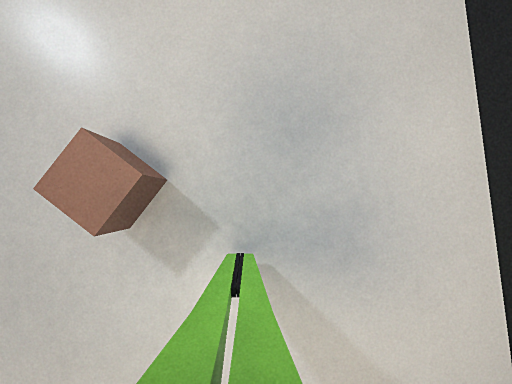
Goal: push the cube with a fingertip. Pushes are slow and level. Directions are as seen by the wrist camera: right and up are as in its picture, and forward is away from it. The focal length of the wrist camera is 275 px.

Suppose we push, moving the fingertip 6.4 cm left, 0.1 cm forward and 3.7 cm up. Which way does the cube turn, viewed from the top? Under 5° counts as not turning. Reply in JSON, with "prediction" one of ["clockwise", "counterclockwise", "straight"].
{"prediction": "straight"}

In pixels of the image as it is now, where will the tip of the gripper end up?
(136, 195)

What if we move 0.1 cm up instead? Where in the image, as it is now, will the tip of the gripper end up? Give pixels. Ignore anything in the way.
(240, 255)
